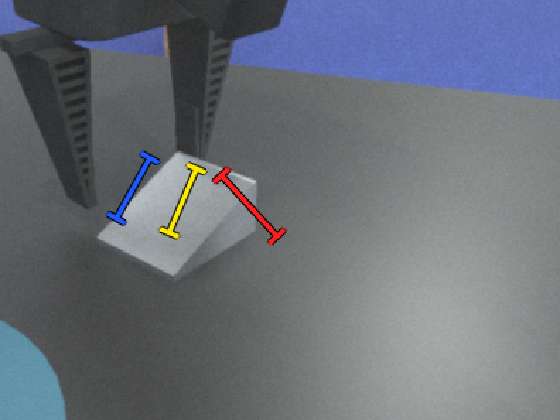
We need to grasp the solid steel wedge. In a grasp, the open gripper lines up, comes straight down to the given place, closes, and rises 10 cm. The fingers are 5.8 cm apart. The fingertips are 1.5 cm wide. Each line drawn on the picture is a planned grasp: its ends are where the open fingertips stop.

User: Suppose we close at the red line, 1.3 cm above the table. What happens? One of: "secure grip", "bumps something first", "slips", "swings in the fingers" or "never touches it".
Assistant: slips
